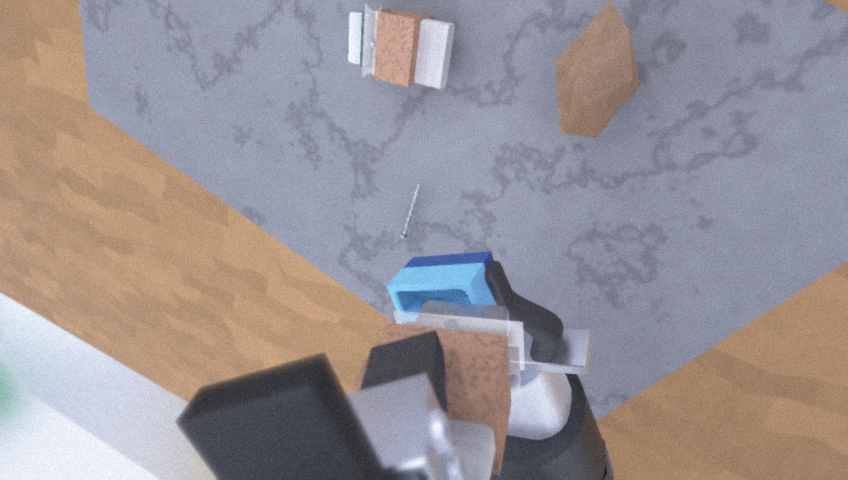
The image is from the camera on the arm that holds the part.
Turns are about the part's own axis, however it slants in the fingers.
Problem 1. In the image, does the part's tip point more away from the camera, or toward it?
Away
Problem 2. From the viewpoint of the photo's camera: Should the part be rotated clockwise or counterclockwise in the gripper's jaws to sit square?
Counterclockwise
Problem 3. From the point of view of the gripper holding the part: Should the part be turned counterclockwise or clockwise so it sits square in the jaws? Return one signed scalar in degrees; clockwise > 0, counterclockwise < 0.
-12.1
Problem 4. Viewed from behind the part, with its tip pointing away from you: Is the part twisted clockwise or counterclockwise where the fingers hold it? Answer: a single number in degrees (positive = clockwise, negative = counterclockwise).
+12.1
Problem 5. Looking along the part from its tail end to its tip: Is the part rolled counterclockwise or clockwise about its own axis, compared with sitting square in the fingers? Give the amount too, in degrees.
Clockwise, 12.1 deg
